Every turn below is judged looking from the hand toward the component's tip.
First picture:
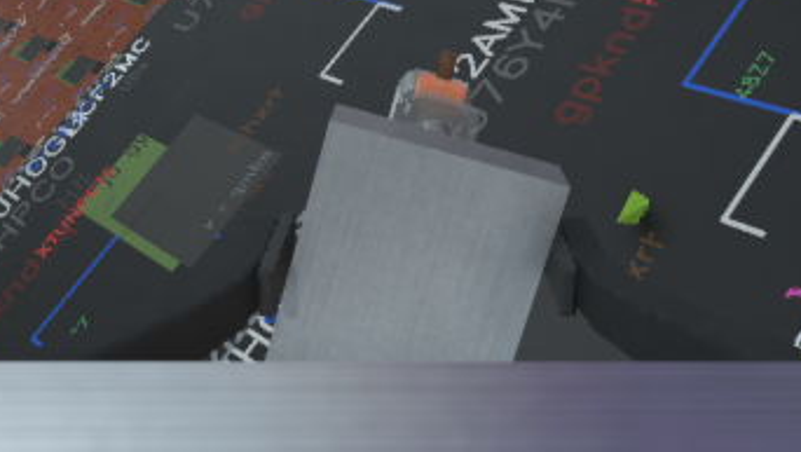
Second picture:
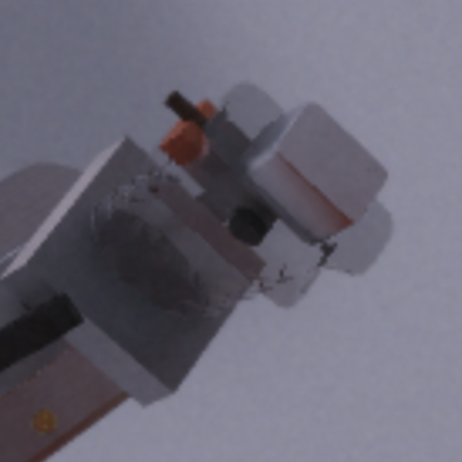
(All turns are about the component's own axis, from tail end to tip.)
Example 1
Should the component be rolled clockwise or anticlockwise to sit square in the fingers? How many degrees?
anticlockwise, 16°

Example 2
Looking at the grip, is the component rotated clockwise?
yes
